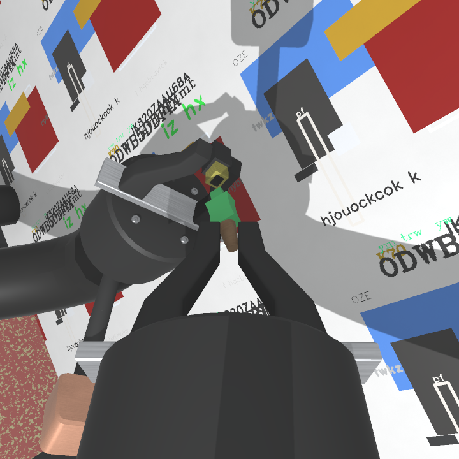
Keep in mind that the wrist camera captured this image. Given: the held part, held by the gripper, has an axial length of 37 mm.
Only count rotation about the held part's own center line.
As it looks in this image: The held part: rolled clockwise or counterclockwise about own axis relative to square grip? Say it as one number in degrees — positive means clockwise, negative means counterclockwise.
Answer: -30

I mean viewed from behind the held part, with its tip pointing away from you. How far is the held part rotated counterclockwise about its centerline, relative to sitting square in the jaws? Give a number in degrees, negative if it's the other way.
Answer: 30

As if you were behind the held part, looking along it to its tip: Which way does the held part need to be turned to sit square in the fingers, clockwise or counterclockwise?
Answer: clockwise
